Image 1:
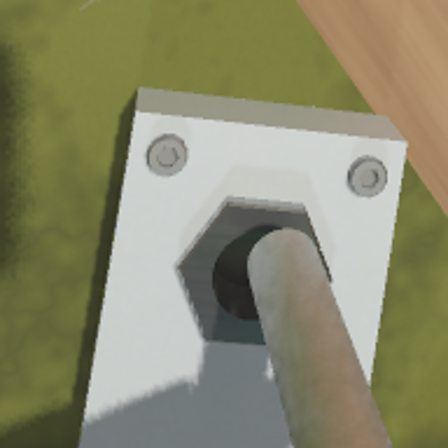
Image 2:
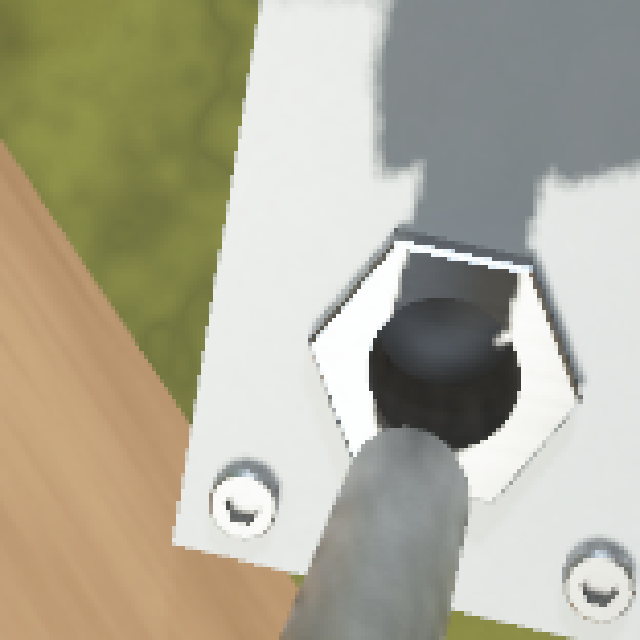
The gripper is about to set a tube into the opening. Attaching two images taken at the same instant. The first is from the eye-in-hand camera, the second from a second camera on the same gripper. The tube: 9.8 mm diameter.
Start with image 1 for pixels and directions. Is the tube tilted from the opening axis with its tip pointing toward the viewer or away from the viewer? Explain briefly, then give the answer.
Tip at (282, 262)
30 mm back along its center line: (333, 420)
If it were straight, that would be at (314, 377)
The difference has a component of 49.4 px away from the viewer
At about 9.14 px/mm, that's 49.4 / 9.14 = 5.4 mm
Its back end leans asin(5.4 / 30) = 10° that way, so its tip points toward the viewer
Answer: toward
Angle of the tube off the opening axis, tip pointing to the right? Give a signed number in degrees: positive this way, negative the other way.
-2
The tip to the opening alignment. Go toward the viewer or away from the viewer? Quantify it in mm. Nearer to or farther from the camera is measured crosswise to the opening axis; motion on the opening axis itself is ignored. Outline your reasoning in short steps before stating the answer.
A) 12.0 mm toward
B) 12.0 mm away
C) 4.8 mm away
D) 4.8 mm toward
Image 1: tip at (282, 262), opening at (256, 276)
Image 2: tip at (407, 493), opening at (443, 373)
Let g be the gap along the axis, d the offset away from image 1's camera, and s the offset to the right in image 1
s ≈ 4.0 mm
In image 1 it looks -0.8 mm out along the axis: 0.4 g + 0.91 d - 0.03 s = -0.8
In image 2 it looks 8.8 mm out along the axis: 0.41 g - 0.88 d + 0.22 s = 8.8
Solving: g = 9.1 mm, d = -4.8 mm
Answer: C
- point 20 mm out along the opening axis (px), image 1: (270, 344)
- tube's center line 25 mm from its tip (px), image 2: (369, 623)
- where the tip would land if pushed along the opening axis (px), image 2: (409, 437)
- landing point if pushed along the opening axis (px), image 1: (275, 236)
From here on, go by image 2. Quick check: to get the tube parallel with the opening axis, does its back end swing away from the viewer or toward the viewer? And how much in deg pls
away, 10 degrees
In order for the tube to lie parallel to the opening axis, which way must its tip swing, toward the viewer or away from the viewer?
toward
